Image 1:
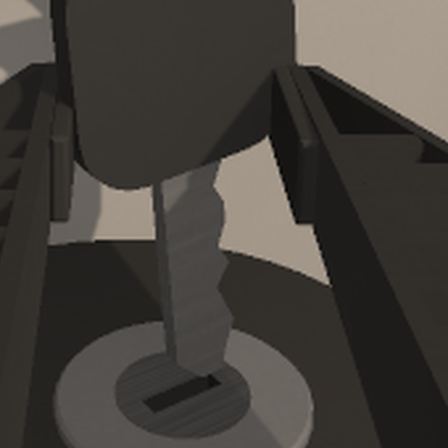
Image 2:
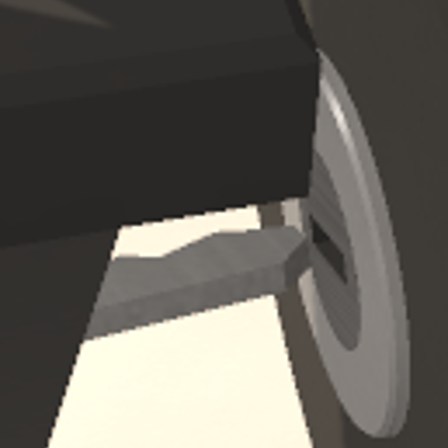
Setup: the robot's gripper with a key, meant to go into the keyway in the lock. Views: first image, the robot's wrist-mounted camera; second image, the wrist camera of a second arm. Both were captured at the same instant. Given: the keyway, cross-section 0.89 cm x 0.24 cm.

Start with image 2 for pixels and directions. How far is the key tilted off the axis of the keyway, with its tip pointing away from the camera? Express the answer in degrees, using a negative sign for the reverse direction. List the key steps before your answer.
Tip at (302, 245)
10 mm back along its center line: (169, 277)
If it were straight, that would be at (165, 273)
The difference has a component of 1.7 px towards the camera
At about 1.92 px/mm, that's 1.7 / 1.92 = 0.9 mm
Its tail end leans asin(0.9 / 10) = 5° that way, so its tip points away from the camera
Answer: +5
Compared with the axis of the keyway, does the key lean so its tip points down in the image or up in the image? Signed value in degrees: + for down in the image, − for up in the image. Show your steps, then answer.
Tip at (302, 245)
10 mm back along its center line: (169, 277)
If it were straight, that would be at (165, 273)
The difference has a component of 5.2 px down in the image
At about 14.49 px/mm, that's 5.2 / 14.49 = 0.4 mm
Its tail end leans asin(0.4 / 10) = 2° that way, so its tip points up in the image
Answer: -2
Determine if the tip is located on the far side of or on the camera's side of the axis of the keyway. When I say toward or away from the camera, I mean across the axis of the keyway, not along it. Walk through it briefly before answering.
Image 2: tip at (302, 245), keyway at (328, 248)
Image 1: tip at (206, 367), keyway at (182, 392)
Let g be the gap along the axis, d the offset away from image 2's camera, and s the offset downward in image 2
s ≈ -0.6 mm
In image 2 it looks 1.8 mm out along the axis: 0.98 g + 0.21 d = 1.8
In image 1 it looks 2.6 mm across the axis (right is positive): 0.52 d - 0.86 s = 2.6
Solving: g = 1.0 mm, d = 4.0 mm
Answer: far side
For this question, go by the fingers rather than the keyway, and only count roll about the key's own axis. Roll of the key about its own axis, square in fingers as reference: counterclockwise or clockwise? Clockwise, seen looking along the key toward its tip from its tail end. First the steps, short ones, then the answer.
Across its tip, its midline runs from (300, 231) to (304, 259)
Square in the fingers, that would run from (303, 236) to (300, 254)
So it's rolled about 31° counterclockwise
Answer: counterclockwise
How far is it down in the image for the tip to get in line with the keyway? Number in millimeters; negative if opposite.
+0.6
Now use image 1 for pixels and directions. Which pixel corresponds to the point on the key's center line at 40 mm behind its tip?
(180, 25)
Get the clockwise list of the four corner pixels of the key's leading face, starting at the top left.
(191, 366), (210, 357), (222, 367), (202, 377)
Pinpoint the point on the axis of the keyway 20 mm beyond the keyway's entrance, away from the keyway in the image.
(183, 221)
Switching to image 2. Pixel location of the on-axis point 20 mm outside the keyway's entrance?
(43, 306)
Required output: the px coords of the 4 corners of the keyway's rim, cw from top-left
(309, 211), (344, 254), (348, 287), (313, 243)
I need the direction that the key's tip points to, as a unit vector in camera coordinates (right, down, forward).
[0.88, -0.29, 0.36]
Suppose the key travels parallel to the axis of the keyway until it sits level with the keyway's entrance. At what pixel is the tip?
(314, 243)
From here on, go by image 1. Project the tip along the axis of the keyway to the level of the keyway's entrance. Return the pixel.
(206, 374)
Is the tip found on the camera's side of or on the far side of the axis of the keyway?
far side
